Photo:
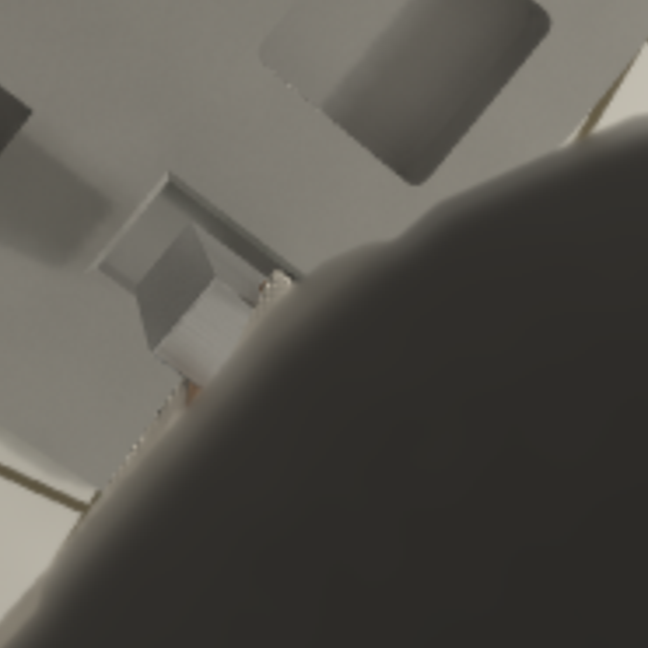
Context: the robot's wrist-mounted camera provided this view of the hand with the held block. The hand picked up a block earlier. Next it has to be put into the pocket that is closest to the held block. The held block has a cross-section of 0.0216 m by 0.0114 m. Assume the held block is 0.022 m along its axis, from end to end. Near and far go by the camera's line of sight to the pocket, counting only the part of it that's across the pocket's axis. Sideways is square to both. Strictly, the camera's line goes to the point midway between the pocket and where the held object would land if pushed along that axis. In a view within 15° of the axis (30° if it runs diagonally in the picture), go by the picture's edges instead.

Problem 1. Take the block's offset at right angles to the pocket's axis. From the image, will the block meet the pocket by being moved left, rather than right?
Yes
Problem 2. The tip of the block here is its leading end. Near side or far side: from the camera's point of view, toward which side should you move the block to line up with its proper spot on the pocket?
Far side
